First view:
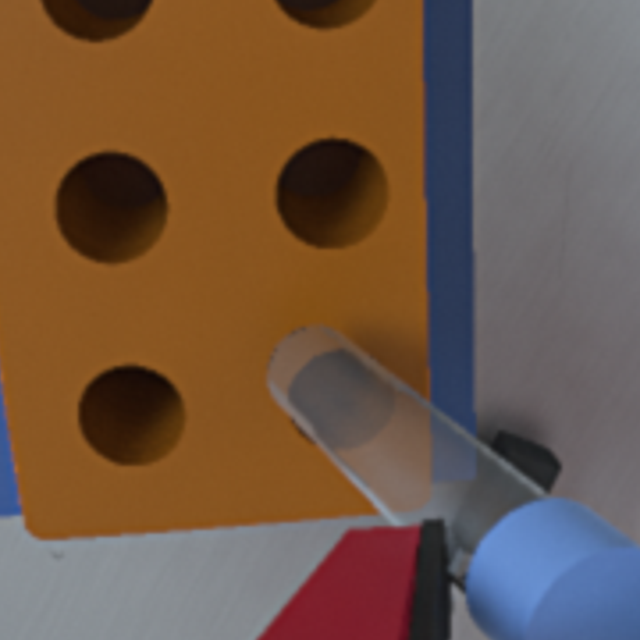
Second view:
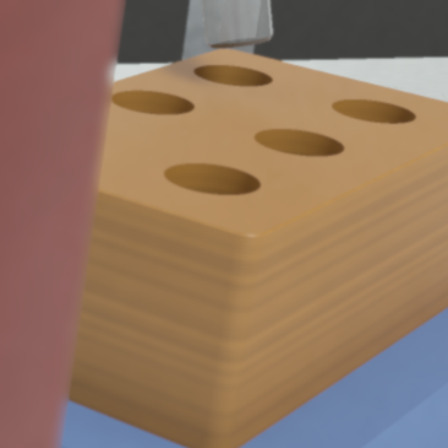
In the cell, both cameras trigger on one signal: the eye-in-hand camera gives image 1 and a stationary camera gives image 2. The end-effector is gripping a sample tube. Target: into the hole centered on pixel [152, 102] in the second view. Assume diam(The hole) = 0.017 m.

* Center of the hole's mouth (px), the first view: (332,194)
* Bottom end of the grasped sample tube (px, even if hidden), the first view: (310,369)
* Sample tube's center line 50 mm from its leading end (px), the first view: (458,503)
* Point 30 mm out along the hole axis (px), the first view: (354,247)
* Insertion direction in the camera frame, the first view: [-0.24, -0.29, 0.93]
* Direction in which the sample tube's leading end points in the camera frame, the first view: [-0.48, -0.24, 0.84]
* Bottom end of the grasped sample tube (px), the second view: (239,42)
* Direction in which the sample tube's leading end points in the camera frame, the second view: [0.14, 0.95, 0.27]
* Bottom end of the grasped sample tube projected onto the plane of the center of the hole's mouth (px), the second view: (232,88)
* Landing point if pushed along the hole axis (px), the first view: (305,346)
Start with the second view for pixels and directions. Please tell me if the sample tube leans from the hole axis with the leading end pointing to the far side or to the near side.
Near side
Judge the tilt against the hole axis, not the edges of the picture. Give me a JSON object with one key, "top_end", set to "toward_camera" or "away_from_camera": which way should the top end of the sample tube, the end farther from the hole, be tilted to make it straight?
{"top_end": "toward_camera"}
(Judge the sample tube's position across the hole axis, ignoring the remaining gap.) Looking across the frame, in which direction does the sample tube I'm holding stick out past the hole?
To the right.
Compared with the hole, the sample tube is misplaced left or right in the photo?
Right
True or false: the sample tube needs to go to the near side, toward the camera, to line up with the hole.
True
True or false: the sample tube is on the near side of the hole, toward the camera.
False
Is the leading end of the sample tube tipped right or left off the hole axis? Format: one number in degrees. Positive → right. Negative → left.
14
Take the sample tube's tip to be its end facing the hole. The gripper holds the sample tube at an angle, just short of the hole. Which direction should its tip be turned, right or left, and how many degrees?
Left, 14 degrees
